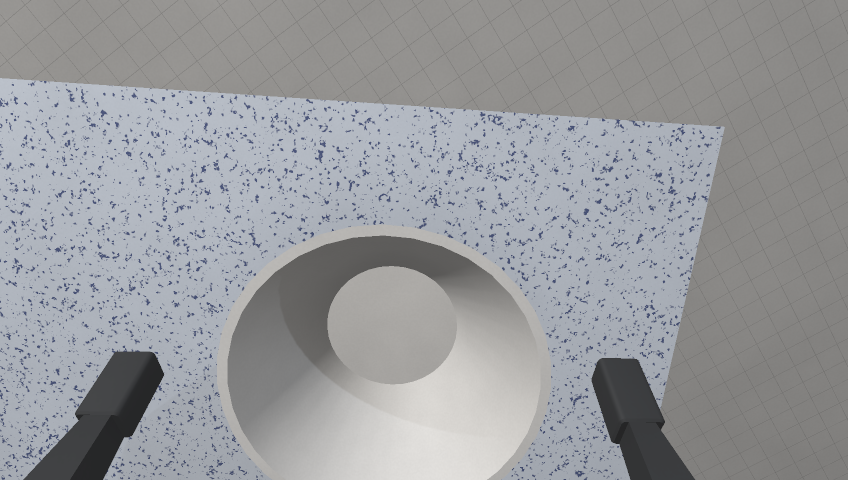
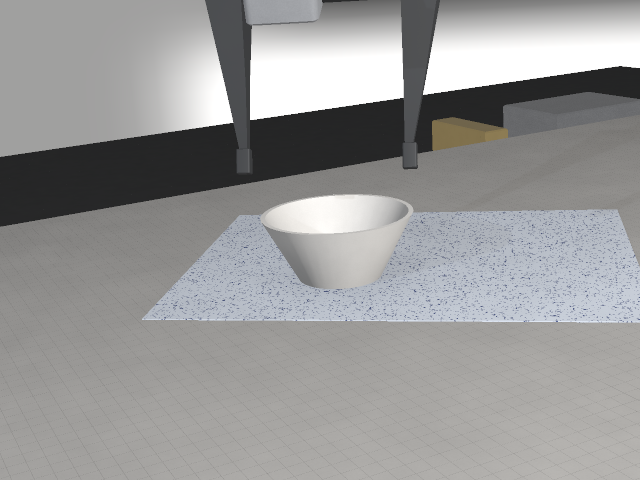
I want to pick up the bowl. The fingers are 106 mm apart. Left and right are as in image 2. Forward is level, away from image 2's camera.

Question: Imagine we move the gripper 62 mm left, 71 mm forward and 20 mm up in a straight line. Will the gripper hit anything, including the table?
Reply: No.
